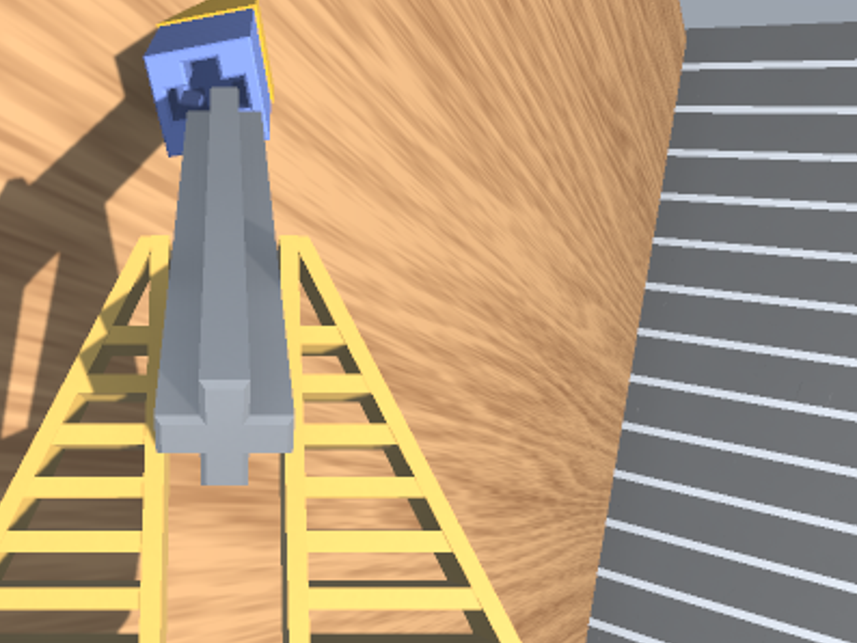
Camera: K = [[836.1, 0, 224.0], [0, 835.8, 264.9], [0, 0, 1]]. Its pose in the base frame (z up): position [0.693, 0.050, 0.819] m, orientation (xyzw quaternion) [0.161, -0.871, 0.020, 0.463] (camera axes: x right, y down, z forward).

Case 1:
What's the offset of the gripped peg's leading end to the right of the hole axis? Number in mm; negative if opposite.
+4.3
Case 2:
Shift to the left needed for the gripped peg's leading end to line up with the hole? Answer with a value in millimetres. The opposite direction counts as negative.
+4.3
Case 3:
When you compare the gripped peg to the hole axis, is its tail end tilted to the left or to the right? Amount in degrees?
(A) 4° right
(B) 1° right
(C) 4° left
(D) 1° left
A
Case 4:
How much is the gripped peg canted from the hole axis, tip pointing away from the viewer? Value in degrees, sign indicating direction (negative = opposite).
-1
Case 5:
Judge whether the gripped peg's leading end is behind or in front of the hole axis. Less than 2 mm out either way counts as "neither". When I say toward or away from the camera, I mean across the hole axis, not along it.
neither
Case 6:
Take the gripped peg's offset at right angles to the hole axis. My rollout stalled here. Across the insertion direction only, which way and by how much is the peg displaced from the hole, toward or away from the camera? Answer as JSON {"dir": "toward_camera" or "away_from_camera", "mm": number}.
{"dir": "away_from_camera", "mm": 1.4}
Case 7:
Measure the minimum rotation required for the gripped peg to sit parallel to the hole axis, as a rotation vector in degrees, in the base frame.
[-1, 3, -2]
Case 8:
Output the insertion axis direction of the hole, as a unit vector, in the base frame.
[-0.59, -0.63, -0.51]
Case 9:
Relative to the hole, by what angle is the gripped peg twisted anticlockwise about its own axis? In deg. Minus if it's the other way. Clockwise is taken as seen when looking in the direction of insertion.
-12
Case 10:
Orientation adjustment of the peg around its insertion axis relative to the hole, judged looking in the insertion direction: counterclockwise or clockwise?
counterclockwise
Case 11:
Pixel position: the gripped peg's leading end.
[224, 122]
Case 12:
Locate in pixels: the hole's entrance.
[207, 99]
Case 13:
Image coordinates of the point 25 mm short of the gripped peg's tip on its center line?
[224, 174]
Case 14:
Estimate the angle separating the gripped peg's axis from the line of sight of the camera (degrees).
21°
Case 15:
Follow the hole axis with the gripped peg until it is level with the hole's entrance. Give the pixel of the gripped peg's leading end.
[226, 110]
